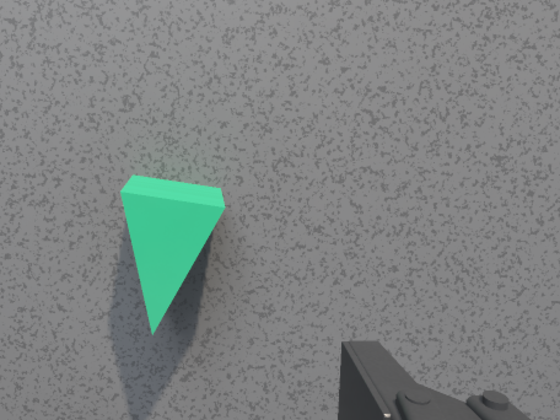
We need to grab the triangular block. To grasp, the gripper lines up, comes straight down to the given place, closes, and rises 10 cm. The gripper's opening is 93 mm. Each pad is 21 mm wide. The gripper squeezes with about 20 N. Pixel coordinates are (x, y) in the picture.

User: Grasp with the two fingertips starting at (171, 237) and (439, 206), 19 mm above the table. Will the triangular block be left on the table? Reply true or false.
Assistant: true
